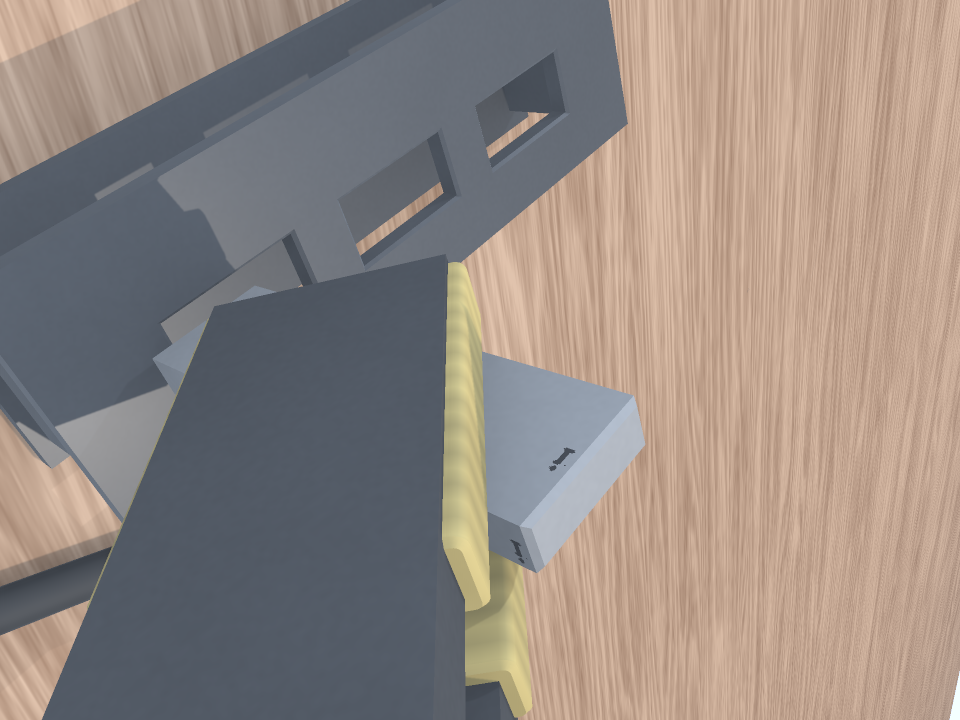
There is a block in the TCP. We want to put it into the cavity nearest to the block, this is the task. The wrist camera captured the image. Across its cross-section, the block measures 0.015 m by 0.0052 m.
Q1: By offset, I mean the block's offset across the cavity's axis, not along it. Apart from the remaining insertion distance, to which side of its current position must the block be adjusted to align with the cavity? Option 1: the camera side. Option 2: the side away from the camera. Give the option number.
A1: 2
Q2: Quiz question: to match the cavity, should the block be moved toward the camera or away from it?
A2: Away from it
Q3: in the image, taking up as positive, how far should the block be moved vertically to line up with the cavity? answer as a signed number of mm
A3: +4.5 mm
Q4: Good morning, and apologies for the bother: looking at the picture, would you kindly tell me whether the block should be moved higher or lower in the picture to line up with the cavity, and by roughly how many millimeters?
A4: Higher, by 4.5 mm
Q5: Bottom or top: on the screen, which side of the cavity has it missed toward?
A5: bottom
